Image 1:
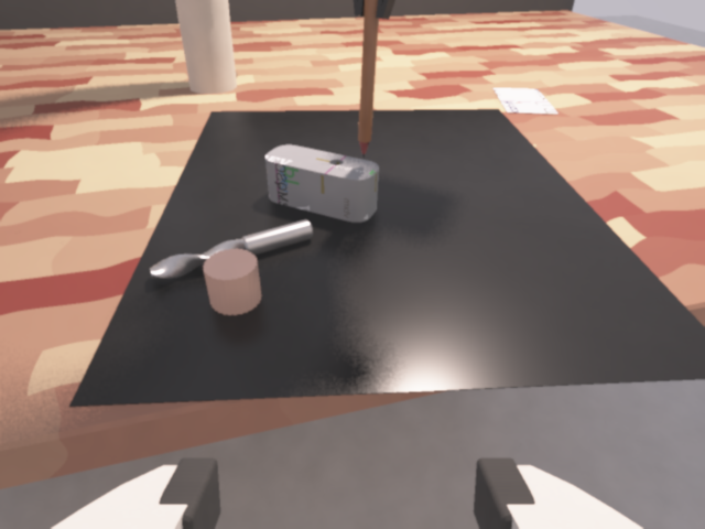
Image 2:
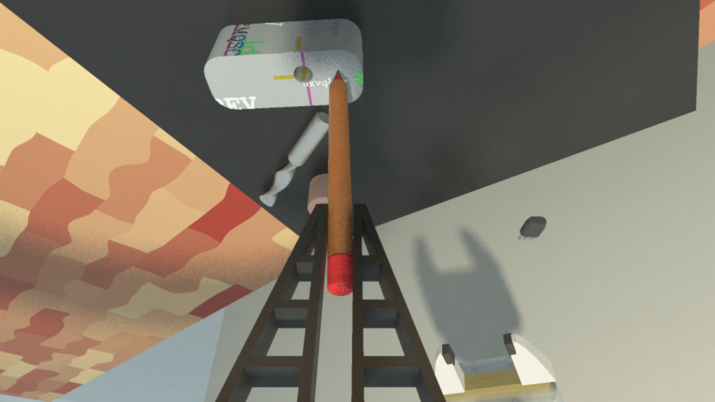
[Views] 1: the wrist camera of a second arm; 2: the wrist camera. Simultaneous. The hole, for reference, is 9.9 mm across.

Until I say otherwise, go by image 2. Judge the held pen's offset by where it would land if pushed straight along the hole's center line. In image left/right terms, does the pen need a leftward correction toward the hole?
Yes

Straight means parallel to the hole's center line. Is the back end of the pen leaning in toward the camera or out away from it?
away

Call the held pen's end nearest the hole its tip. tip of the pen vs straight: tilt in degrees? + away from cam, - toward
-2°

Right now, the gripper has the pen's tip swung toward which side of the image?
Left

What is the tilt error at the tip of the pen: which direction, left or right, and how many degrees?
Left, 2°

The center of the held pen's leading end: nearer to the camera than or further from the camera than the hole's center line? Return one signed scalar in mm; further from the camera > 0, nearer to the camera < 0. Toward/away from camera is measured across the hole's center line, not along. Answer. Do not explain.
-8.3

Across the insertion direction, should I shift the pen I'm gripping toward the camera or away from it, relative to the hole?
I should shift it away from the camera.

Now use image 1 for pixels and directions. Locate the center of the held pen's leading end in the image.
(363, 157)

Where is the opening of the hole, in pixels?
(336, 162)

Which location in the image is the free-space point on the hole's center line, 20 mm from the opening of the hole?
(336, 134)

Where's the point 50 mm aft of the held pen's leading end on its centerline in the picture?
(367, 83)

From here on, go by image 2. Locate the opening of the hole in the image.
(303, 74)

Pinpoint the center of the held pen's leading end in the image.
(338, 71)

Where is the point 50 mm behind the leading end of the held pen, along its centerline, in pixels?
(338, 140)

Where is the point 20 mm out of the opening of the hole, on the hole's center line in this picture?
(299, 97)

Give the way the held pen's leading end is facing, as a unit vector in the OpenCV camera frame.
[-0.04, -0.79, 0.61]

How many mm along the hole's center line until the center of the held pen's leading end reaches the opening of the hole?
5.5 mm

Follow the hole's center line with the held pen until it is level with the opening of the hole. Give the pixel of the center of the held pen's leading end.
(338, 65)

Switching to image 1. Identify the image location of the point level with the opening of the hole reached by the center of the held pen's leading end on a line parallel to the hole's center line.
(363, 164)
